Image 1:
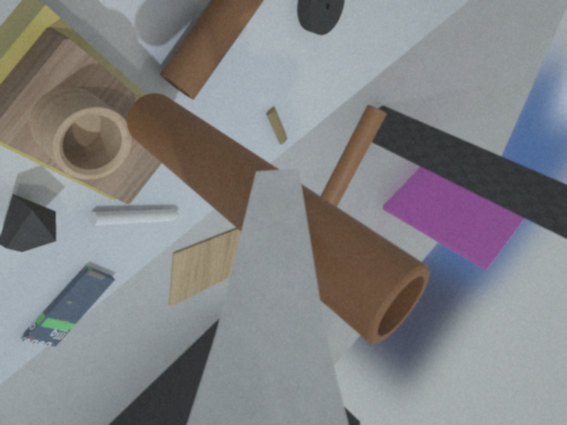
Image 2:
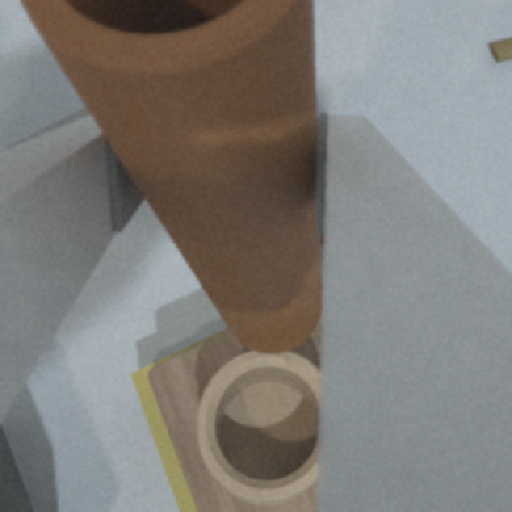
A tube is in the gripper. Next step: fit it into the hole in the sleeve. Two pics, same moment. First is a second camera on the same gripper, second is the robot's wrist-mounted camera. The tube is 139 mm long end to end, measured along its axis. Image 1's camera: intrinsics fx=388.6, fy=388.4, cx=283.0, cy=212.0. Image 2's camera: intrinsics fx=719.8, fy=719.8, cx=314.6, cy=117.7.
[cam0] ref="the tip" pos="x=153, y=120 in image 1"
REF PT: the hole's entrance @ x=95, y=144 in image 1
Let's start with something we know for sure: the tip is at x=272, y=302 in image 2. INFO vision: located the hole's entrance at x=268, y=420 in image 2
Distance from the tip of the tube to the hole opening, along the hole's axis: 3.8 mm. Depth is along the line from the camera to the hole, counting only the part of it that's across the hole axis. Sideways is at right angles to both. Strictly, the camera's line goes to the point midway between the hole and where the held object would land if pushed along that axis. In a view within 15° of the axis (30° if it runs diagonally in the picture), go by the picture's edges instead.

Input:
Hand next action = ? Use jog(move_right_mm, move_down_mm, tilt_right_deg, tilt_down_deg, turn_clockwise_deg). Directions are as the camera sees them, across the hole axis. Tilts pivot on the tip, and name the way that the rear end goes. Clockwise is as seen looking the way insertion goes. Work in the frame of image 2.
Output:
jog(-0.3, 27.5, 4, -4, 0)

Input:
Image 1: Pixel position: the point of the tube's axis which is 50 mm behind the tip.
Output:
x=212, y=164

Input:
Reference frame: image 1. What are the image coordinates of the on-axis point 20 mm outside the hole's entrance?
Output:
x=118, y=164

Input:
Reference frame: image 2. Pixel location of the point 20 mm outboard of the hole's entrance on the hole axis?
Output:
x=267, y=406

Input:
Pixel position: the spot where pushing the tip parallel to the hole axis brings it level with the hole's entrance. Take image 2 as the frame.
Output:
x=272, y=306

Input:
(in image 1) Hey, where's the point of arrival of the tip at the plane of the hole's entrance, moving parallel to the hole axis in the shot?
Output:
x=149, y=117

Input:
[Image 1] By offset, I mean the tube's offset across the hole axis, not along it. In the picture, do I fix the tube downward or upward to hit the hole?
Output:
Fix it downward in the picture.
